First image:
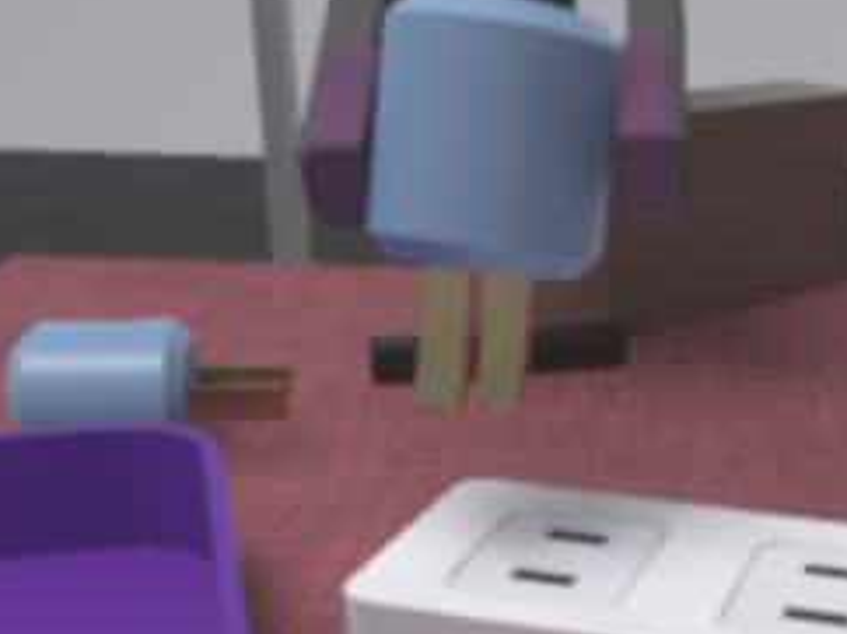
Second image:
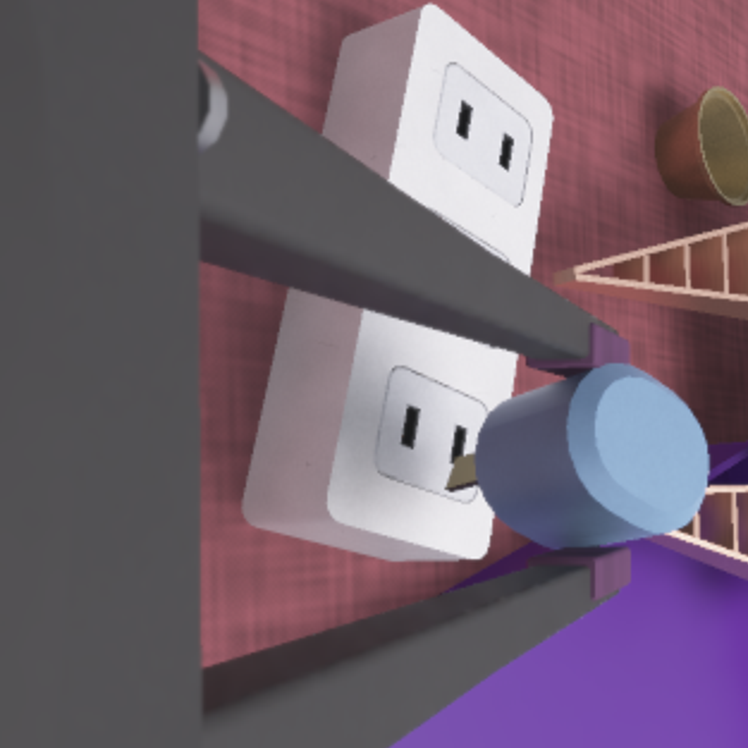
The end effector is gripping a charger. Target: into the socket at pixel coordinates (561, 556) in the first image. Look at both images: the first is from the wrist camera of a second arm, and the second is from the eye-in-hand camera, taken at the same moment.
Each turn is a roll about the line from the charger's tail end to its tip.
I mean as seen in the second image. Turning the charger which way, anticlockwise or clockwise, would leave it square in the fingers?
Anticlockwise
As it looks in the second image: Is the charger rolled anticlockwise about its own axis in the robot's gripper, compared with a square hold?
No
